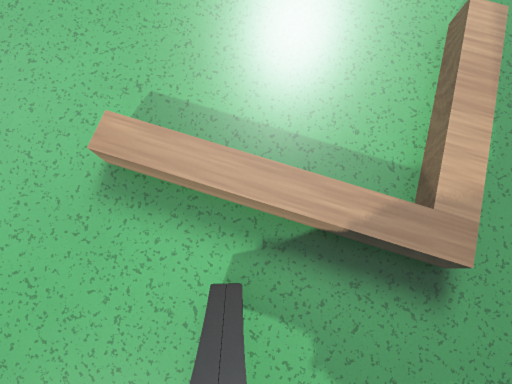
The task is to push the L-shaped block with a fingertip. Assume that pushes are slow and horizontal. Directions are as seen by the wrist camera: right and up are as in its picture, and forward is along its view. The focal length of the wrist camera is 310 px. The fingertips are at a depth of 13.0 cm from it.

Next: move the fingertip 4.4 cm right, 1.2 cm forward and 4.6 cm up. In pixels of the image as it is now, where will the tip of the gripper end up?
(326, 183)

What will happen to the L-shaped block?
It slides along with almost no turn.

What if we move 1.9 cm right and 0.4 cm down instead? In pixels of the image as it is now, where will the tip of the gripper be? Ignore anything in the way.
(273, 301)
